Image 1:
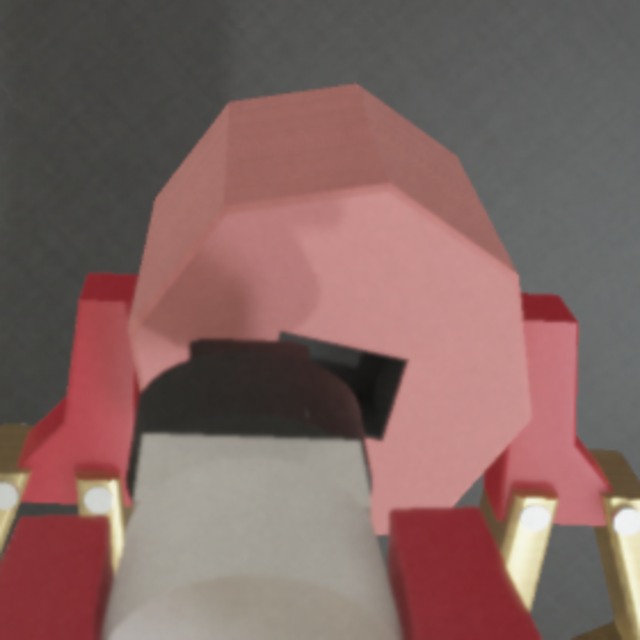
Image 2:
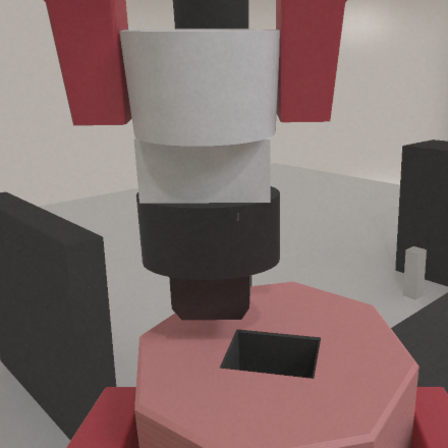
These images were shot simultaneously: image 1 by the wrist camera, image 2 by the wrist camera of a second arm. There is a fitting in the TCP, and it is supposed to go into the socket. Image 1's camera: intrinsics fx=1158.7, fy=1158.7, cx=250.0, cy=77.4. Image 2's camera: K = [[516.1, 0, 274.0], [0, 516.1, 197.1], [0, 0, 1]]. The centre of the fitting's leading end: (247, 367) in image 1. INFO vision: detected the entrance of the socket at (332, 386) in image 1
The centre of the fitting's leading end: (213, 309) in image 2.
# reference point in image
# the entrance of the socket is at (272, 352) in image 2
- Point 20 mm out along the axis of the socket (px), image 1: (342, 468)
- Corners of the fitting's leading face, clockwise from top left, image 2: (187, 299), (243, 299), (241, 319), (181, 320)
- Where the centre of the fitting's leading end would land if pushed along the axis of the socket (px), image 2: (215, 335)
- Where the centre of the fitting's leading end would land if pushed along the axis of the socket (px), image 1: (247, 343)
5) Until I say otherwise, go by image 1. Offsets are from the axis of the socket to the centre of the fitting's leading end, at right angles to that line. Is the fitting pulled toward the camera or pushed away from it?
pulled
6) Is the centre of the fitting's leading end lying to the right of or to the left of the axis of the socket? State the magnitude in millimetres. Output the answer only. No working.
12 mm left
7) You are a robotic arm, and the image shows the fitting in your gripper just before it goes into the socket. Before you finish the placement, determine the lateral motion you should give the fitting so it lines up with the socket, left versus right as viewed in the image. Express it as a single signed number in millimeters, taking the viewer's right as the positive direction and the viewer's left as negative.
+12 mm
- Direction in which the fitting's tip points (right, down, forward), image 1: [-0.01, -0.26, 0.97]
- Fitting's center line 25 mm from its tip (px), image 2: (208, 201)
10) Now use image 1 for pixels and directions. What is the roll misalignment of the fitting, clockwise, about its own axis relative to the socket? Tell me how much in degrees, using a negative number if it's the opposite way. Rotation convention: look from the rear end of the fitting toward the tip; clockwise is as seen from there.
-11
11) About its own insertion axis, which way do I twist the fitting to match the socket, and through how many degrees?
Clockwise, through 11 degrees.
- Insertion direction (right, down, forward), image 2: [0.01, 0.94, 0.33]
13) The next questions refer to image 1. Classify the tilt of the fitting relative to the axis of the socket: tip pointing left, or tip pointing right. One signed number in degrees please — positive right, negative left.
-1
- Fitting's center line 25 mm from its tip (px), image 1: (249, 473)
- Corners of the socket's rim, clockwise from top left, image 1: (282, 333), (405, 361), (380, 438), (260, 412)
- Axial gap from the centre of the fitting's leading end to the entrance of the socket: 7 mm
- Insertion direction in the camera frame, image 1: [0.00, -0.27, 0.96]
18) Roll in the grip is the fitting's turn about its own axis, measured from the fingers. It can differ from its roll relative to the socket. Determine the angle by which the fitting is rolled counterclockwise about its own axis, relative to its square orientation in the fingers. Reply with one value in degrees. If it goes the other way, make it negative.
-4
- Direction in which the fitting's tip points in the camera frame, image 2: [0.00, 0.95, 0.32]
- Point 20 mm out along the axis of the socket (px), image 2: (271, 267)
